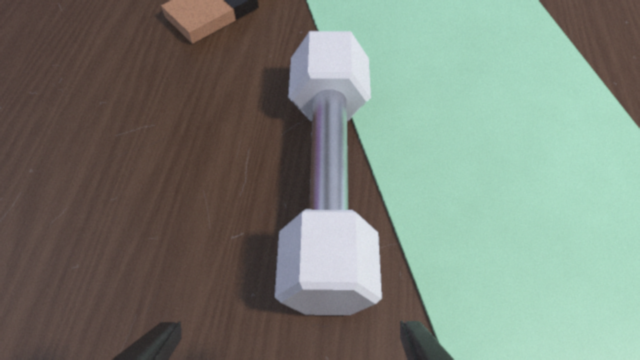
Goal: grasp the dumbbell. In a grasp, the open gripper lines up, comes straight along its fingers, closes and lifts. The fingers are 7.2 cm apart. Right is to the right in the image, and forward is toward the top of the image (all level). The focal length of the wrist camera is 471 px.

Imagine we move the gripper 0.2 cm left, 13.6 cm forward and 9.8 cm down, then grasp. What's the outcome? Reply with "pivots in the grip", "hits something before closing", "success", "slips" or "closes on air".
success
